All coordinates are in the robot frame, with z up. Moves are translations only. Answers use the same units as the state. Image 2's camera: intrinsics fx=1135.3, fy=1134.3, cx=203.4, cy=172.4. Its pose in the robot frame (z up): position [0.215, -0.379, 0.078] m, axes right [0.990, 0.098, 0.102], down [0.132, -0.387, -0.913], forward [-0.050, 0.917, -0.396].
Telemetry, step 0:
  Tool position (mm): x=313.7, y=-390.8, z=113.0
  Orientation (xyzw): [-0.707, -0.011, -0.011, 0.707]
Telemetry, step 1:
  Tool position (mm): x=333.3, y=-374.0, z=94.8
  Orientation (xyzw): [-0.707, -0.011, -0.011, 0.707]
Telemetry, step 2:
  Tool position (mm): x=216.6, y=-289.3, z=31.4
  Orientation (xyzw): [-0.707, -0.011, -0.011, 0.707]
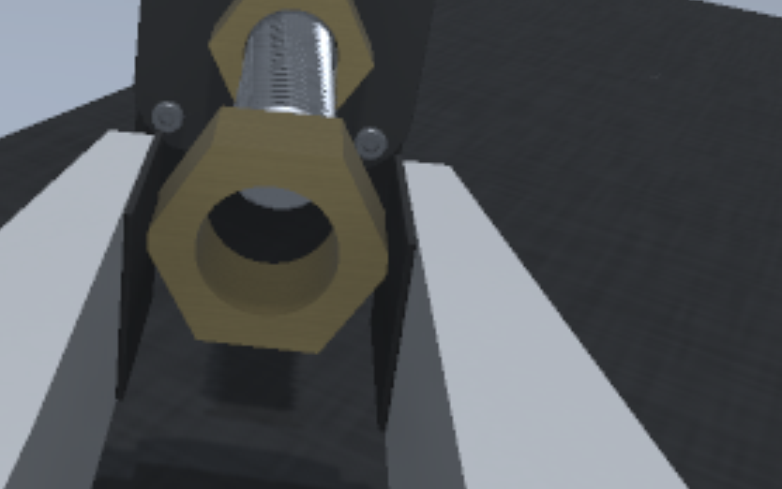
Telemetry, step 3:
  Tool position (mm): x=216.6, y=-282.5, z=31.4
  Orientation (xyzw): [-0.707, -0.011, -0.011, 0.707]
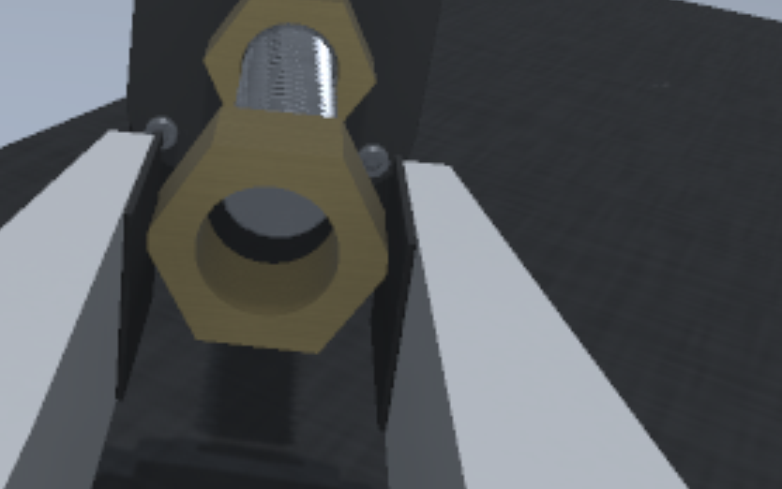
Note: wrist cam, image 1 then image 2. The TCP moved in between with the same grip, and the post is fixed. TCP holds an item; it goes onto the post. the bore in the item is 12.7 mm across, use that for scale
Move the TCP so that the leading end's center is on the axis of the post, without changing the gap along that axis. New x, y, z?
x=217.0, y=-282.5, z=32.2
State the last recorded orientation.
[-0.707, -0.011, -0.011, 0.707]
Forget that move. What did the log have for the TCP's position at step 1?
x=333.3, y=-374.0, z=94.8
